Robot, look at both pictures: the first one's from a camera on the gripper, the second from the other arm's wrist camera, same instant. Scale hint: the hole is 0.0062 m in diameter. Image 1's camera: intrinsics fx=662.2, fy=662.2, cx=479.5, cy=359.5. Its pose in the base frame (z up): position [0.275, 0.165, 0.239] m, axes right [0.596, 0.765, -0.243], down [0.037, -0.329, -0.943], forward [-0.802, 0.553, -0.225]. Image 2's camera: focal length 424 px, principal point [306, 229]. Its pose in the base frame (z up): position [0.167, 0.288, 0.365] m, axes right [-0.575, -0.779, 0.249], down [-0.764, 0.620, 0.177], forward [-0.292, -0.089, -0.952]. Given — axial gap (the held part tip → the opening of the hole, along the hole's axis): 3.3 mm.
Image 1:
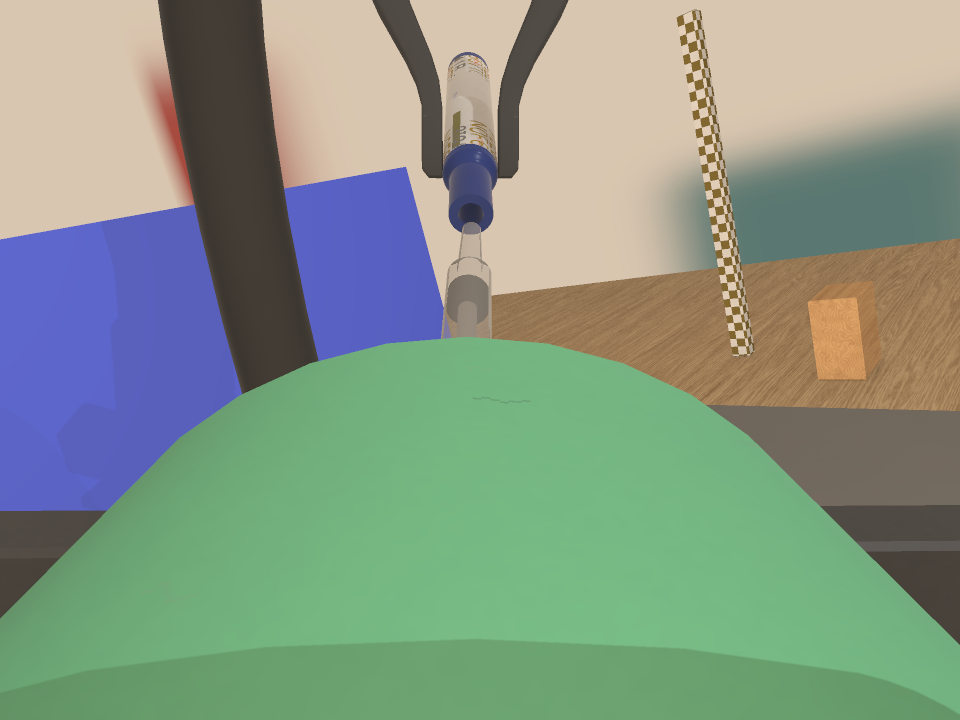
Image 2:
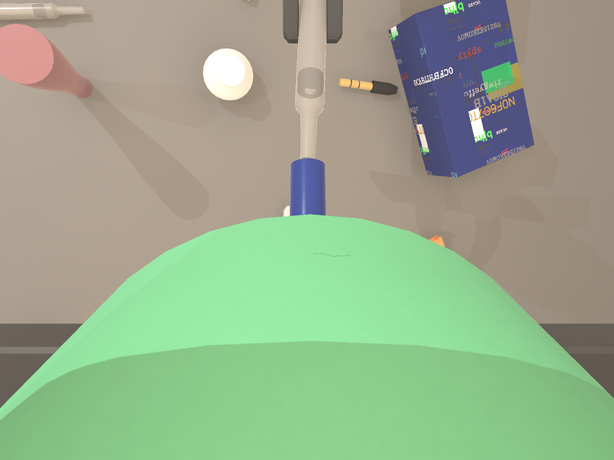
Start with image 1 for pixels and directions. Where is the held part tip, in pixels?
[471, 230]
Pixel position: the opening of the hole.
[471, 214]
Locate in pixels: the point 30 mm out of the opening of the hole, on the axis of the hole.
[472, 285]
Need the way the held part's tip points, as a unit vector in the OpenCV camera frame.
[0.02, -0.66, 0.76]
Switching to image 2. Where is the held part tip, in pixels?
[307, 160]
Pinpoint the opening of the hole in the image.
[307, 166]
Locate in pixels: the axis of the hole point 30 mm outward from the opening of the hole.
[307, 83]
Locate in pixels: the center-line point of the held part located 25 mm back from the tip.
[310, 92]
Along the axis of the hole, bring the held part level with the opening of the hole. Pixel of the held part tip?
[307, 169]
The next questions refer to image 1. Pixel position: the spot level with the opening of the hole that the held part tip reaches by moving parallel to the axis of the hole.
[471, 223]
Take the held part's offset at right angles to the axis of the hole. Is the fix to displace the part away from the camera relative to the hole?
No
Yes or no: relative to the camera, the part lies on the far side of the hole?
Yes
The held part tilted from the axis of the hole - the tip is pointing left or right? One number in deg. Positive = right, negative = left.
2
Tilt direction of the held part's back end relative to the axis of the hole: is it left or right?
left
